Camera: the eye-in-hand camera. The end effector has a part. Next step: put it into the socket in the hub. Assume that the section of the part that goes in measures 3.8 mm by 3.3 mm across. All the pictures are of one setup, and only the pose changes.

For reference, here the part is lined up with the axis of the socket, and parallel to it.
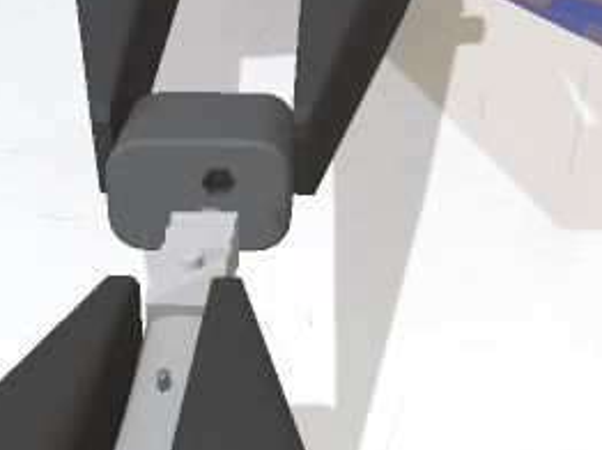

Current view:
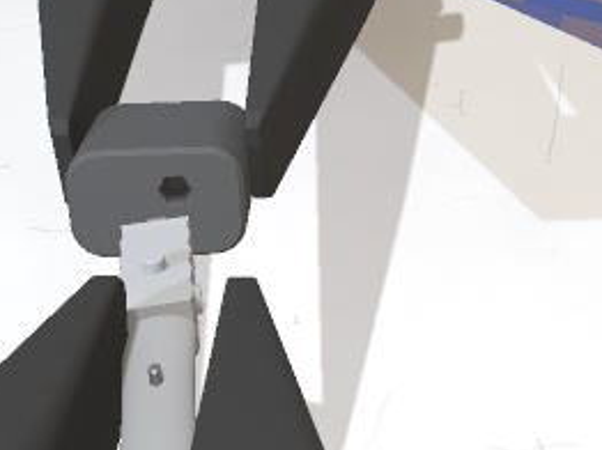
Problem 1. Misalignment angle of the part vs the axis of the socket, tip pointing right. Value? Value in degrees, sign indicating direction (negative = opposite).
-8

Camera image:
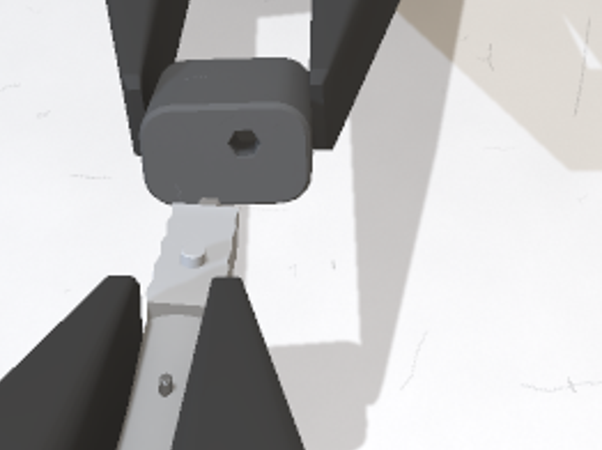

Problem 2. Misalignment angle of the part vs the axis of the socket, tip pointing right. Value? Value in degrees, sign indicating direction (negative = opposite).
0

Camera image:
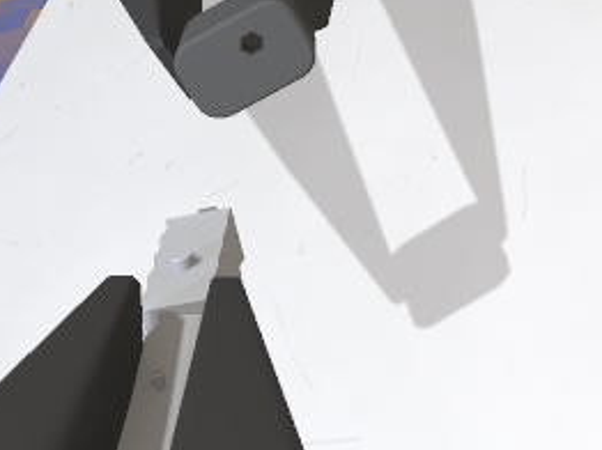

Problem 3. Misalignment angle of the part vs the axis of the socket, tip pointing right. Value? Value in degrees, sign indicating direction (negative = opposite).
2

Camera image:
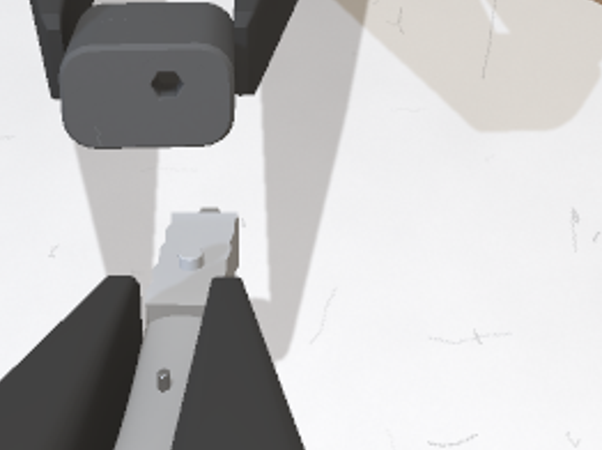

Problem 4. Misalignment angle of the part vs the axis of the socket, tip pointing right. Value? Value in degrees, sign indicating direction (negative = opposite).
5
